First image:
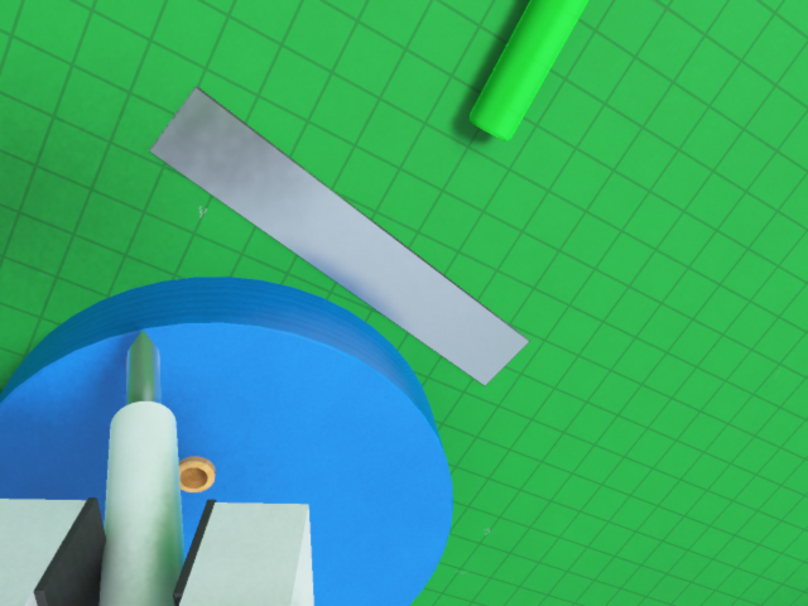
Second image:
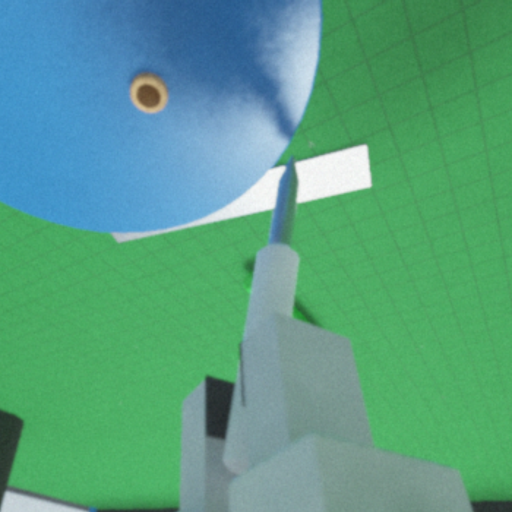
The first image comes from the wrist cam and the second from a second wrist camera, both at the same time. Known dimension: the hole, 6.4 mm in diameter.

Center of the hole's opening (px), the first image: x=193, y=478
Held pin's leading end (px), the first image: x=143, y=332
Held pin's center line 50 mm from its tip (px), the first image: x=143, y=499
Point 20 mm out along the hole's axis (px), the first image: x=183, y=542
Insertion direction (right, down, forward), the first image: [-0.15, -0.45, 0.88]
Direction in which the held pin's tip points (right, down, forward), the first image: [-0.31, -0.46, 0.83]
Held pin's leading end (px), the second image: x=292, y=156
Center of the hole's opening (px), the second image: x=148, y=96
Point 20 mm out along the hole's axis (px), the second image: x=136, y=150
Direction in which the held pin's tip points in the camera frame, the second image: [0.18, -0.92, 0.34]
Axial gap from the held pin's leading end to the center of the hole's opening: 1.4 mm
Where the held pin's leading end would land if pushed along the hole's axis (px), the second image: x=292, y=152
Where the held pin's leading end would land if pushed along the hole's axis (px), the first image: x=144, y=328
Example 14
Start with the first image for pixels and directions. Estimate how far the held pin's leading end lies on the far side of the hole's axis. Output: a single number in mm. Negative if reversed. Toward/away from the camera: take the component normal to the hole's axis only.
-37.0
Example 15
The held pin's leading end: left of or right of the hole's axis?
Left
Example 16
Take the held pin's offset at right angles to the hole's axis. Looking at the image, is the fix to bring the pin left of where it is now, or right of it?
The fix is to bring it right.
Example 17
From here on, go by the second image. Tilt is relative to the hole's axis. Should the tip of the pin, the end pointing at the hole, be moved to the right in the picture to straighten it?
No
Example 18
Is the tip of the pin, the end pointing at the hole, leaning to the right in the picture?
Yes
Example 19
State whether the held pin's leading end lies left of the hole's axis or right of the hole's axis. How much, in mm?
Right, 39.2 mm
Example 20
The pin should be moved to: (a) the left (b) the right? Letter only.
a
